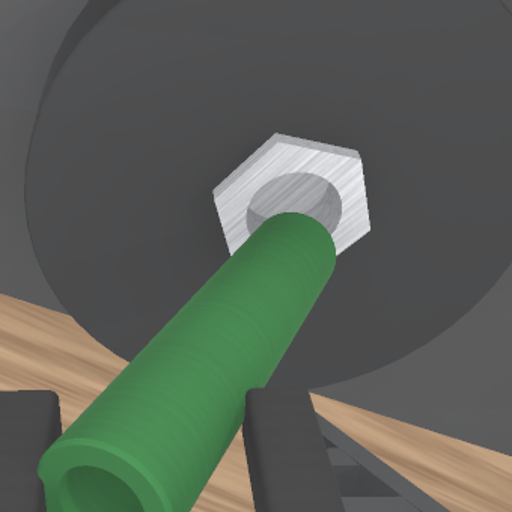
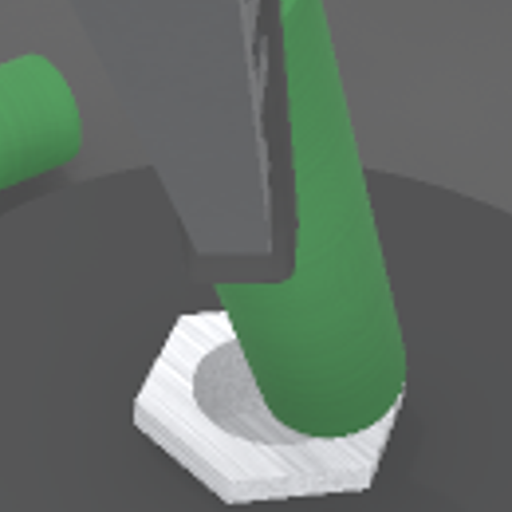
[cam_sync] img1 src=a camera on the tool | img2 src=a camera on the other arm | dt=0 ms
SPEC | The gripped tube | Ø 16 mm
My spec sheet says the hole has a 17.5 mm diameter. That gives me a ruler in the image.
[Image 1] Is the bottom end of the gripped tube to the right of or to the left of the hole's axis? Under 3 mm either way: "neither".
neither
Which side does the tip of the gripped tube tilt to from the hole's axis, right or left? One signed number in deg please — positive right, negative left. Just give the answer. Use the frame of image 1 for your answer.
+19
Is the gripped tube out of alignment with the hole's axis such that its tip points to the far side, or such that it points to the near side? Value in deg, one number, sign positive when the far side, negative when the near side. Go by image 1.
+21
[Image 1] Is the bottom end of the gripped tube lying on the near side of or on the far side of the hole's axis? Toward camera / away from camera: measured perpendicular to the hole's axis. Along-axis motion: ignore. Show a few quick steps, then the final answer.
Image 1: tip at [292, 254], hole at [293, 215]
Image 2: tip at [331, 368], hole at [272, 388]
Let g be the gap along the axis, d the offset away from image 1's camera, and s the offset to the right in image 1
s ≈ -2.0 mm
In image 1 it looks 6.8 mm out along the axis: 0.56 g + 0.83 d + 0.01 s = 6.8
In image 2 it looks 5.9 mm across the axis (right is positive): 0.94 d - 0.34 s = 5.9
Solving: g = 3.9 mm, d = 5.6 mm
Final answer: Far side
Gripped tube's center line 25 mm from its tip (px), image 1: [250, 309]
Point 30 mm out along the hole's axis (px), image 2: [300, 164]
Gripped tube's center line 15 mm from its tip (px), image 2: [311, 309]
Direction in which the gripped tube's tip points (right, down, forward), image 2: [0.21, 0.40, 0.89]
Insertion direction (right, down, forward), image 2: [-0.05, 0.74, 0.67]
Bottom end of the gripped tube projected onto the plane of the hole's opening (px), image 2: [327, 394]
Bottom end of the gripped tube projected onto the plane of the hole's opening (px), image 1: [289, 242]
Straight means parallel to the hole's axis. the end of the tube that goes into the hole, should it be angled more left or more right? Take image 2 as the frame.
left
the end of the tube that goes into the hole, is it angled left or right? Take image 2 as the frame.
right
